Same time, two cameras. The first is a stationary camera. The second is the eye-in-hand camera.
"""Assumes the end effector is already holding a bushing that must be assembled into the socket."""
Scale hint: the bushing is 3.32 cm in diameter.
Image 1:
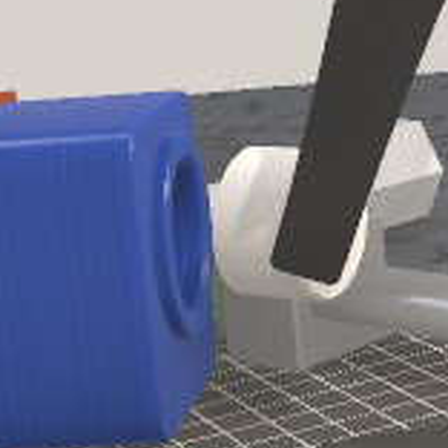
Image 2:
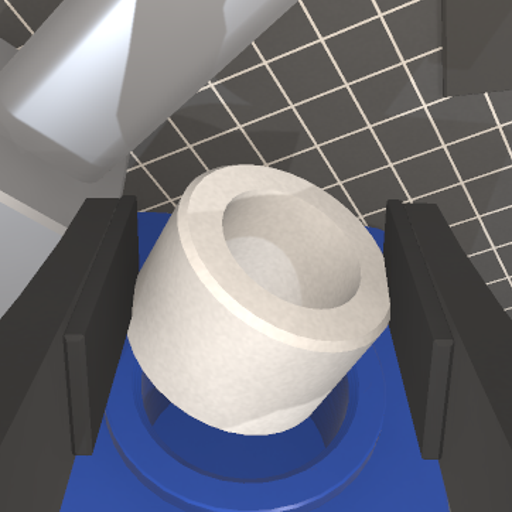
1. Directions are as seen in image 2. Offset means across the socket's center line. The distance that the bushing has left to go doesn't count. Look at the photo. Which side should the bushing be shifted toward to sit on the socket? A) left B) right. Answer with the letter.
B
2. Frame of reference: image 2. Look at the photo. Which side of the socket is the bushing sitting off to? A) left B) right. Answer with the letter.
A
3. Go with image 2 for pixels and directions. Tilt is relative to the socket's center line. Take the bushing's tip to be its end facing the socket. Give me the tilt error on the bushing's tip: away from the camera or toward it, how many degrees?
Toward the camera, 5°
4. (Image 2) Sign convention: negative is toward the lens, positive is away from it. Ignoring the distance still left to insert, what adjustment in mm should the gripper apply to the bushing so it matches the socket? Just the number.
2.0
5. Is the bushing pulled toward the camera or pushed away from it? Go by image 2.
pulled
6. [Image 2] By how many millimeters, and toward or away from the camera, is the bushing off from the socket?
2.0 mm toward the camera.
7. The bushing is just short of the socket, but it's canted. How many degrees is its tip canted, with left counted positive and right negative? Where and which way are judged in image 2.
+21°
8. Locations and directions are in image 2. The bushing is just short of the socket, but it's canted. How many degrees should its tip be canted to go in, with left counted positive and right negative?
-21°
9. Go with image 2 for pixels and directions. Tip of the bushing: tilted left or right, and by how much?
Left by 21°
